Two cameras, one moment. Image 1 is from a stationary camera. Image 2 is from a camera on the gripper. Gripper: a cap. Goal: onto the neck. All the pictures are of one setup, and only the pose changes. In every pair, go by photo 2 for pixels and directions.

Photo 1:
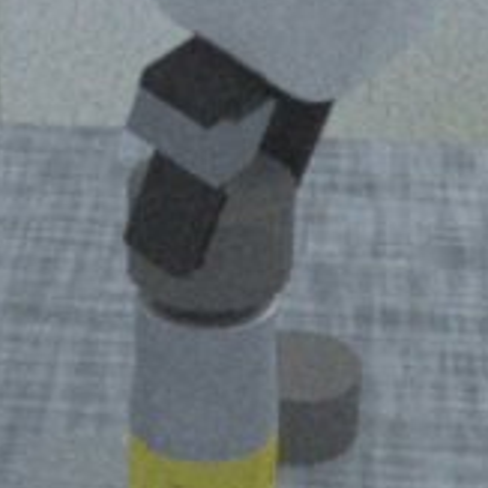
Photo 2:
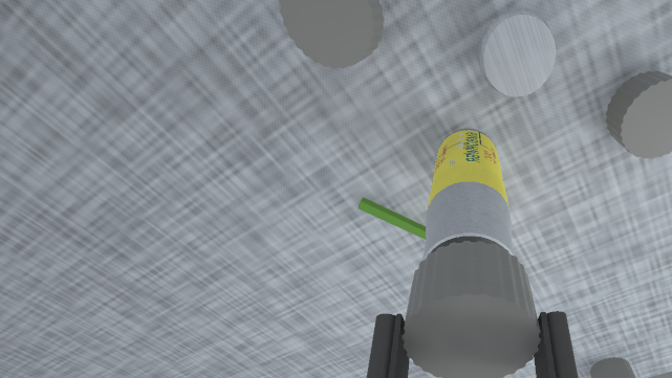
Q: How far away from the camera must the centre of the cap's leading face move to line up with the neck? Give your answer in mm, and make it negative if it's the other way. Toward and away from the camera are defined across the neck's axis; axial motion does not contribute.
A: 0
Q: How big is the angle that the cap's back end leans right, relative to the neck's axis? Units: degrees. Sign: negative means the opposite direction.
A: -0.2
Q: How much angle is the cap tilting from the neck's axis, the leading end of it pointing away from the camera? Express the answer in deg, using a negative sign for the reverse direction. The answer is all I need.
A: 0.1
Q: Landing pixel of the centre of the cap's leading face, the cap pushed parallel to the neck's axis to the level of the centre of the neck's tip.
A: (470, 274)

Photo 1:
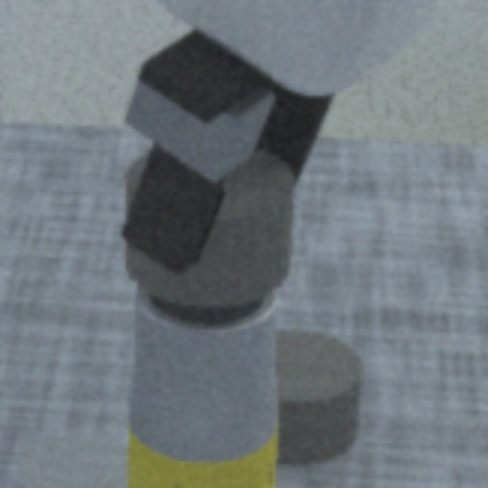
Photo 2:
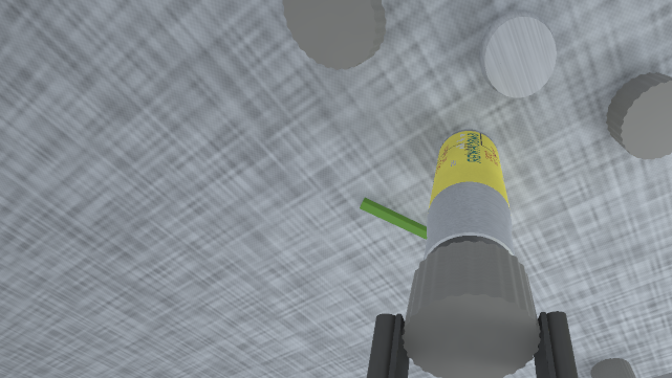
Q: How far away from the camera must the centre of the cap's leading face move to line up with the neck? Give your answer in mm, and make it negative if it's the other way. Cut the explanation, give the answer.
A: 0
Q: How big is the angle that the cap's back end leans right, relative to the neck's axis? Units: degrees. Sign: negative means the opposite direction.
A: 0.1
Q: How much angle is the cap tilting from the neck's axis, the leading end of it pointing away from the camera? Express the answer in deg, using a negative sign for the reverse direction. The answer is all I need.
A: 0.0
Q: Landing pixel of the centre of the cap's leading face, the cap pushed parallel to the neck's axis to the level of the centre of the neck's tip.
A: (470, 272)

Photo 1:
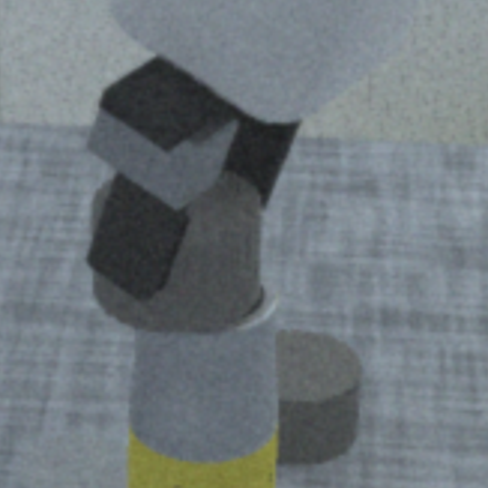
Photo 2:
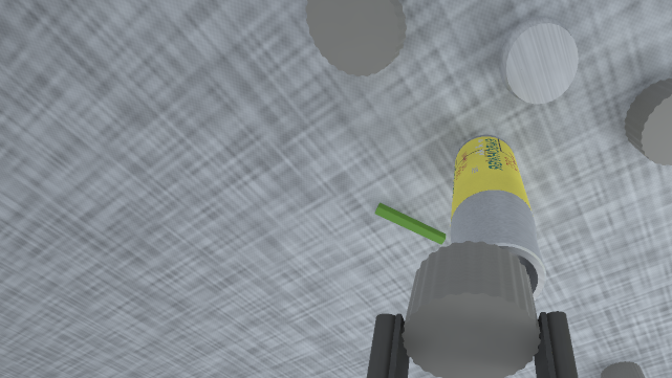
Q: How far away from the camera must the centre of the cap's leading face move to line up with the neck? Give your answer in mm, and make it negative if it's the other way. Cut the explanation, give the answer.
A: 4
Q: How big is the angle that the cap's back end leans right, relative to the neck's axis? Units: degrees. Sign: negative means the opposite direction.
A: -1.3
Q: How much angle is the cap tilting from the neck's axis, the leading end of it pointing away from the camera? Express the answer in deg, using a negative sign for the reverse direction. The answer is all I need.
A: 0.9
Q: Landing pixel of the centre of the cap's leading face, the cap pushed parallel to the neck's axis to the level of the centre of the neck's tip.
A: (471, 278)
